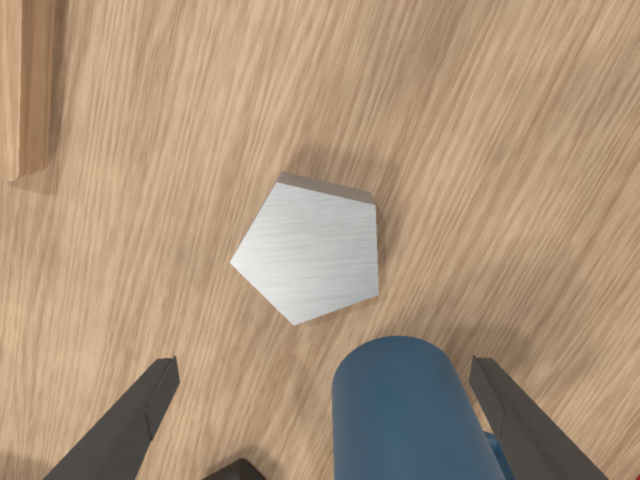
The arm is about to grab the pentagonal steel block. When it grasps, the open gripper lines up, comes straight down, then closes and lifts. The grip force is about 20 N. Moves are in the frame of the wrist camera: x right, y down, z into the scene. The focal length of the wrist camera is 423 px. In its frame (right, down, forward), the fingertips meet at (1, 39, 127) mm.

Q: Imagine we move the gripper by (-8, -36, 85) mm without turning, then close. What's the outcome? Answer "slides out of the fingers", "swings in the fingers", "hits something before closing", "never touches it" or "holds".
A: holds

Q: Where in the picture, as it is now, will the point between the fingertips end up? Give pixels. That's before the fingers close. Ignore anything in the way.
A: (305, 245)

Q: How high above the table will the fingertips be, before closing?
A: 13 mm

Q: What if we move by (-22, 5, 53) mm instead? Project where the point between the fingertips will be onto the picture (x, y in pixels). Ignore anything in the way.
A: (272, 343)

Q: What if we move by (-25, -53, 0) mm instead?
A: (240, 192)
